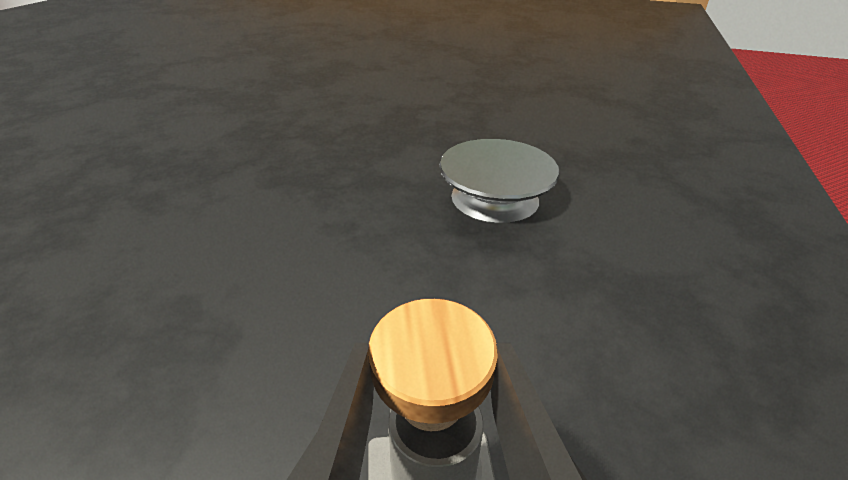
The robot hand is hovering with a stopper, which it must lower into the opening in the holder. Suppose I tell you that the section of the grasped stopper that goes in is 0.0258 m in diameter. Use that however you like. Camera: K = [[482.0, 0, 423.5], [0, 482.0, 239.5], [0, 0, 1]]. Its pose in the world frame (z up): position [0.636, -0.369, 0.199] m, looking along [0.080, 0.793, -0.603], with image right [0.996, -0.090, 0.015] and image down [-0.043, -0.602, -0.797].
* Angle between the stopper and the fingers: 59 degrees
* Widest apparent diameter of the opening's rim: 81 px
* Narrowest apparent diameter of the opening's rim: 72 px
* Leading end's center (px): [431, 400]
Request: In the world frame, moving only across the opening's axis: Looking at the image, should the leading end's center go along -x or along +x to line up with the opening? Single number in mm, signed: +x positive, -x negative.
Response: 1.3
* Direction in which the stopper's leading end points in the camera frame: [0.00, 0.75, 0.66]
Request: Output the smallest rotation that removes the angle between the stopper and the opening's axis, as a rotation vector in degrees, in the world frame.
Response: [-4, 1, 0]
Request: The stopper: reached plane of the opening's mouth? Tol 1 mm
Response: No
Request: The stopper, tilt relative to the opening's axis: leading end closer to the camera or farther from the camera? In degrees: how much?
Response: Farther, 4 degrees
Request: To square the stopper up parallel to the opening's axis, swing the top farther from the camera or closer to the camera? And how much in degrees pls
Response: Farther, 4 degrees
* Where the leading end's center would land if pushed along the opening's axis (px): [431, 414]
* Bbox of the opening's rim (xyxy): [395, 385, 476, 458]
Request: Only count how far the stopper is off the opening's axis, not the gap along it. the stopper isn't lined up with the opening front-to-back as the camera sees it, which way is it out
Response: back, away from the camera
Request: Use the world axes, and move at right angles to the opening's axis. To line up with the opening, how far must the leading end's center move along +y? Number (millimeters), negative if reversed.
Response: -2.3
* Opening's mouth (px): [435, 419]
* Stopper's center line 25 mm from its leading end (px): [432, 353]
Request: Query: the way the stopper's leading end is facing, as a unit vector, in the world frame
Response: [0.02, 0.07, -1.00]
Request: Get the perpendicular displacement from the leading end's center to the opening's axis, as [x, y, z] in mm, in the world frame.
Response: [1.3, -2.3, 0.0]
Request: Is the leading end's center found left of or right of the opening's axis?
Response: Left
